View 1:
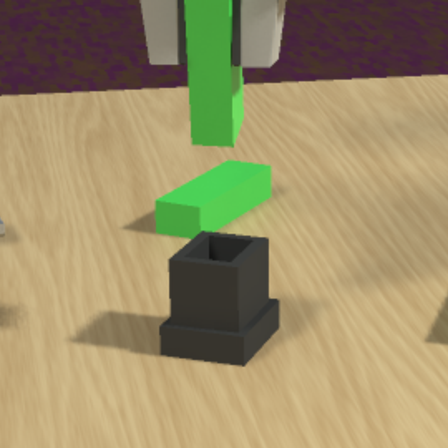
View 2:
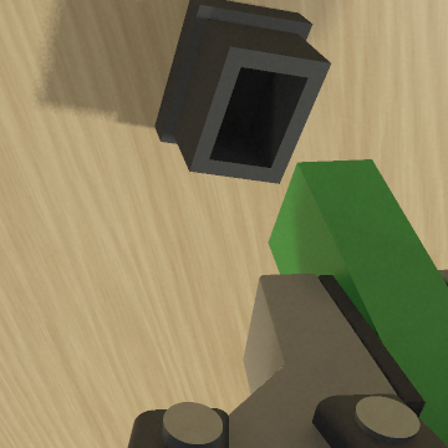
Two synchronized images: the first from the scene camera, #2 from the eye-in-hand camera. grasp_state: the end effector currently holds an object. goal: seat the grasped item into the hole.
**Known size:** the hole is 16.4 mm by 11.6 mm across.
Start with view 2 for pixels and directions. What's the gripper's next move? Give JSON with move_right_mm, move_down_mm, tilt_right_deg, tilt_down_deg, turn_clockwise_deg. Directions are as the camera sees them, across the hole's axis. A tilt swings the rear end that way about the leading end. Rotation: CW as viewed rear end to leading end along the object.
{"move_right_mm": -0.1, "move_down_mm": 0.0, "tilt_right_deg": -1, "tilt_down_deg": -12, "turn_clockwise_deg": 10}
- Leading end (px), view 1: [218, 131]
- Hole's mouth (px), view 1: [219, 248]
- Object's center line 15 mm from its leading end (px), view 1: [215, 70]
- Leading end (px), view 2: [316, 203]
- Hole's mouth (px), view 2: [256, 120]
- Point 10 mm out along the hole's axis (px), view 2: [274, 145]
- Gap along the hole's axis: 28.0 mm
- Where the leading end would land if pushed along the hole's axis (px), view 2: [257, 120]
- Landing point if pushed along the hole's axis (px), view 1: [220, 248]
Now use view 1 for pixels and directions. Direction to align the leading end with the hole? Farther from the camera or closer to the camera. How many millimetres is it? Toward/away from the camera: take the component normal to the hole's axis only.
0.0 mm
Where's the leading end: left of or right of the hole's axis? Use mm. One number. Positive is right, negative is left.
0.1
